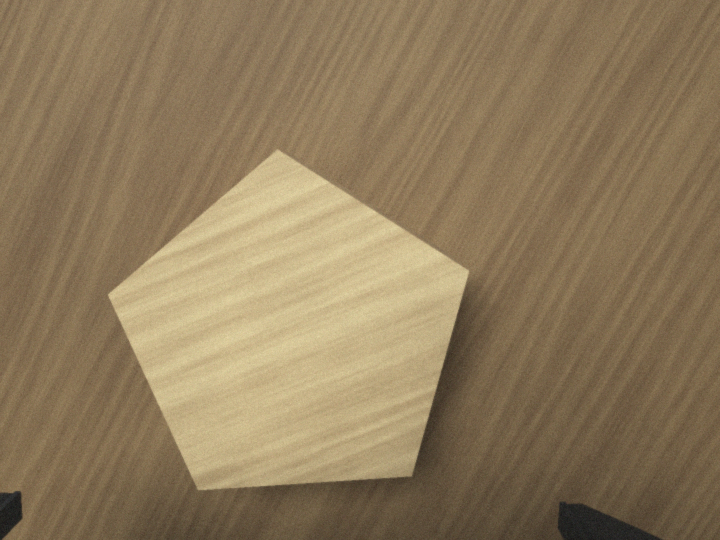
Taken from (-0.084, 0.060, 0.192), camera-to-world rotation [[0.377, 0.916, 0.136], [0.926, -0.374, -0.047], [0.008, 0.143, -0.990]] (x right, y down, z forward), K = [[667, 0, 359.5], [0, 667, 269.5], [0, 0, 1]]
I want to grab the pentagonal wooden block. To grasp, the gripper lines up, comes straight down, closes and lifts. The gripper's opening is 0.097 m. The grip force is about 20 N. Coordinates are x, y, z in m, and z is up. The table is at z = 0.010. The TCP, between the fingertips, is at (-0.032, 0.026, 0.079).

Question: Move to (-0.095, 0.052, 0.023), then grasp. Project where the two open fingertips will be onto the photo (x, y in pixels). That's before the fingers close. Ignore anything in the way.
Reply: (114, 139) and (502, 149)

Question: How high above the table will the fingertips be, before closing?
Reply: 0.013 m

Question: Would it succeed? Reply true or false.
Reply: false

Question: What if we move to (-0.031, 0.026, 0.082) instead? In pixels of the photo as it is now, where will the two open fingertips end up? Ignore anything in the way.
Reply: (14, 521) and (564, 531)

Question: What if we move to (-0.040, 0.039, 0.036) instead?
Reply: (142, 373) and (543, 382)
